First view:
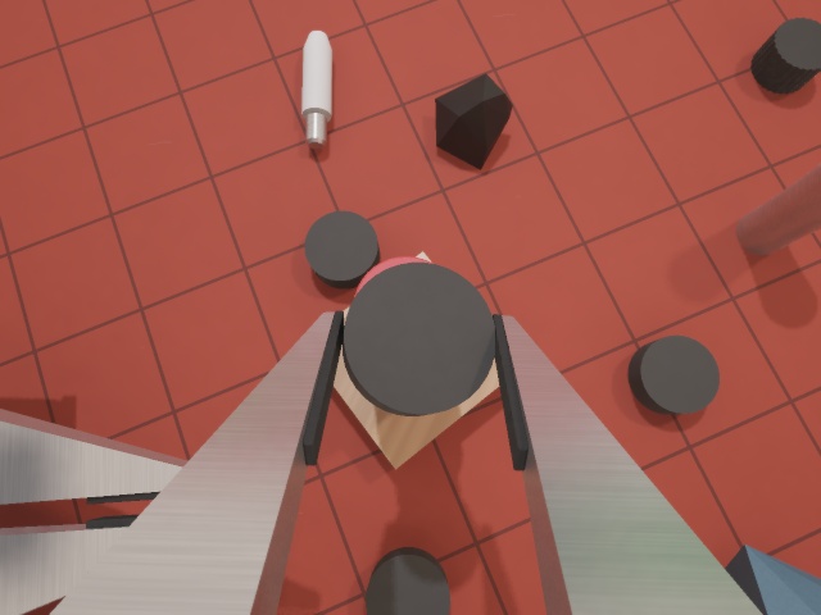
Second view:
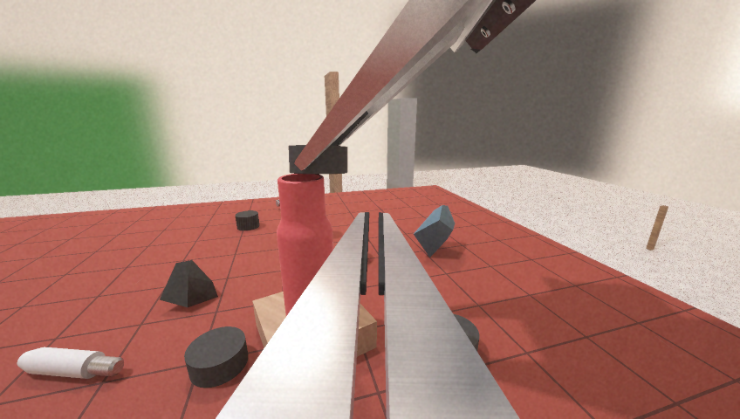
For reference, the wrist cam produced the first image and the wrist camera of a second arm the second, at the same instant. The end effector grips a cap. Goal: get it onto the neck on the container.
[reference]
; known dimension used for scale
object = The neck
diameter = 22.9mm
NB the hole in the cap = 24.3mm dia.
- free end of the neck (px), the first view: (406, 306)
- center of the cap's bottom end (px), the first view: (411, 346)
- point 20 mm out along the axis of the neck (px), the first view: (404, 281)
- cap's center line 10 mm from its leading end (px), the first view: (419, 338)
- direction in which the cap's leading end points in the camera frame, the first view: [-0.14, 0.22, 0.96]
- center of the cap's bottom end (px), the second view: (319, 172)
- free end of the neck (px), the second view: (300, 177)
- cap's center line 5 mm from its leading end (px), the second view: (318, 162)
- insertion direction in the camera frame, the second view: [0.00, 0.95, 0.32]
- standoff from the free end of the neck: 2 mm
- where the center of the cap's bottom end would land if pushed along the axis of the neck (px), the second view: (319, 177)
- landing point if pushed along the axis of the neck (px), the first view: (411, 348)
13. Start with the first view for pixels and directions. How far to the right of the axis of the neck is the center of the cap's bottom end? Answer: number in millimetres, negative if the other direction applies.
1
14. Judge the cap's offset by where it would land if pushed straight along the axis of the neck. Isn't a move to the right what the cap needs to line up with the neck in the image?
No
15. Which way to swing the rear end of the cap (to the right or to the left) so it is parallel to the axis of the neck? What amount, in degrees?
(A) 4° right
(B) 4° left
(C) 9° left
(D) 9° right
C
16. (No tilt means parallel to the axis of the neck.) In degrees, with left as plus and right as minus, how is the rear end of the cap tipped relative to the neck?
-9°
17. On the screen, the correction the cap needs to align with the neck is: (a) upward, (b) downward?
(a) upward
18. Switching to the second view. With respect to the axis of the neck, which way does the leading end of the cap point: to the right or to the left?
left
